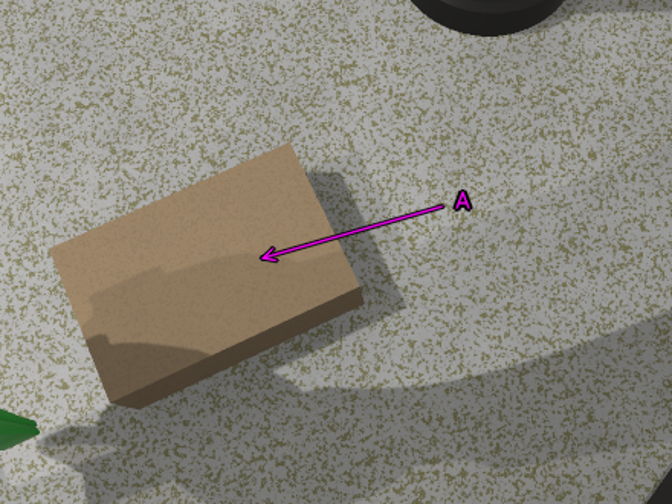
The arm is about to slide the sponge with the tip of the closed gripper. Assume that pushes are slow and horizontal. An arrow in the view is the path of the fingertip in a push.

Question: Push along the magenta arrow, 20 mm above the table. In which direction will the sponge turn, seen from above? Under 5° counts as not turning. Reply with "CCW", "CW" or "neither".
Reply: neither
